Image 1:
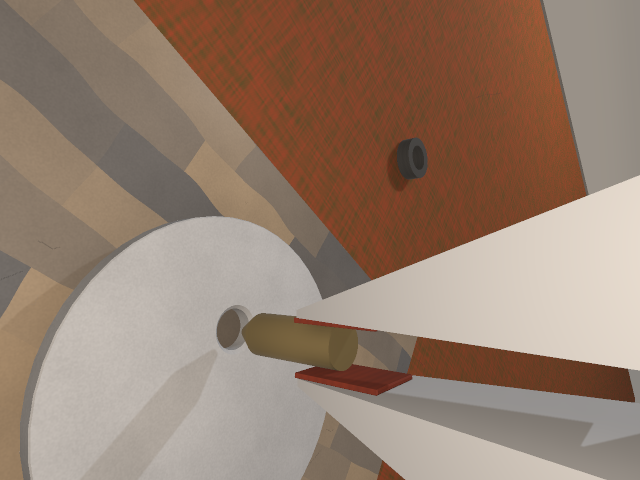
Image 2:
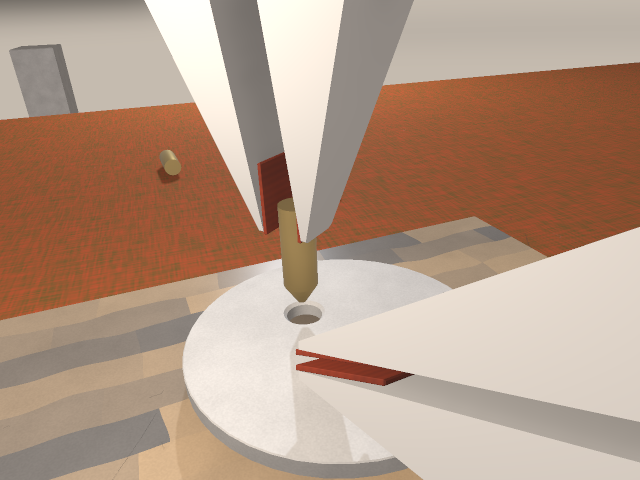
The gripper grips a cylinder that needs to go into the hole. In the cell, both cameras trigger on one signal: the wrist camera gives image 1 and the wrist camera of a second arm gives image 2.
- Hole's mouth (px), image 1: (235, 329)
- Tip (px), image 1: (245, 331)
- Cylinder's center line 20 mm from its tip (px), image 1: (286, 337)
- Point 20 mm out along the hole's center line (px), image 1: (274, 335)
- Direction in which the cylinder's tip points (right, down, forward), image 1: [-0.76, 0.04, 0.64]
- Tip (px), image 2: (302, 300)
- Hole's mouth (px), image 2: (304, 312)
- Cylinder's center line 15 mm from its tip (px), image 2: (300, 268)
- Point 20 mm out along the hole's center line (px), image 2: (301, 270)
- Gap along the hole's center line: 6.6 mm
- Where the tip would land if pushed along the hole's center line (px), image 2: (302, 313)
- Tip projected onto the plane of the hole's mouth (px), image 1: (233, 329)
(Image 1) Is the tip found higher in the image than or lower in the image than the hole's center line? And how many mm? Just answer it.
Lower, 0.3 mm
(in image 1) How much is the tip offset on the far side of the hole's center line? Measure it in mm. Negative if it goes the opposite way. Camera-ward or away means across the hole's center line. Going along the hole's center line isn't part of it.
-1.2
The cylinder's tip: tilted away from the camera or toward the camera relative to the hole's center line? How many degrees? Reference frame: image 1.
0.0°
